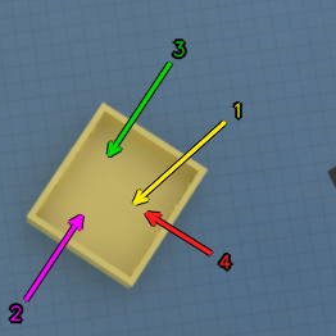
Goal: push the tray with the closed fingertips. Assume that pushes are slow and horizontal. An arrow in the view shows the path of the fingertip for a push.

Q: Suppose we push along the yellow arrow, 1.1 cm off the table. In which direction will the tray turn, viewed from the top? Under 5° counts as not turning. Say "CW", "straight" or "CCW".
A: CW
